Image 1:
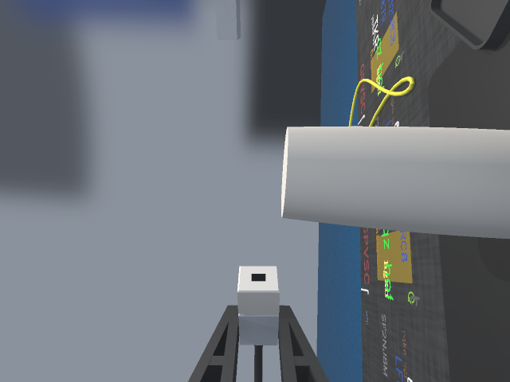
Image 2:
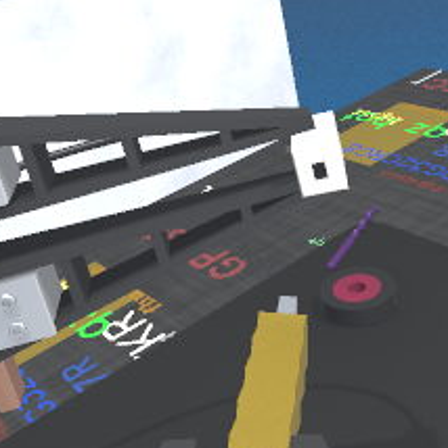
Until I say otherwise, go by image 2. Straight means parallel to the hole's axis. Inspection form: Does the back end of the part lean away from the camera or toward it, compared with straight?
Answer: The back end leans 2° away from the camera.

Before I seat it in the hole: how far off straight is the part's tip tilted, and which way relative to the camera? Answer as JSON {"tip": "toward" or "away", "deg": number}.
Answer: {"tip": "toward", "deg": 2}

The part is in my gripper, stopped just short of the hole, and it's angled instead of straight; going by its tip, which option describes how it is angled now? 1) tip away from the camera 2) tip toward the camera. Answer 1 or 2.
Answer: 2

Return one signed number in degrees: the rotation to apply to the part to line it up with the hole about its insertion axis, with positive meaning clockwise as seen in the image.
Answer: -12

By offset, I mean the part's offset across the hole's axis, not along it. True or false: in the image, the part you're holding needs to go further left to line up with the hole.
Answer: False

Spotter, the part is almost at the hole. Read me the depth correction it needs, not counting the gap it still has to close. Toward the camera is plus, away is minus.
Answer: -4.1 mm

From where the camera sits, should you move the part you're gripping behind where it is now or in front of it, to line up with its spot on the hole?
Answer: Behind

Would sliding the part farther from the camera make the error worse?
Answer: No

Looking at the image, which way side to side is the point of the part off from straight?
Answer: Right

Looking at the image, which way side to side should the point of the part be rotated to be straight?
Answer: Left

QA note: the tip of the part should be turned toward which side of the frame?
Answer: Left
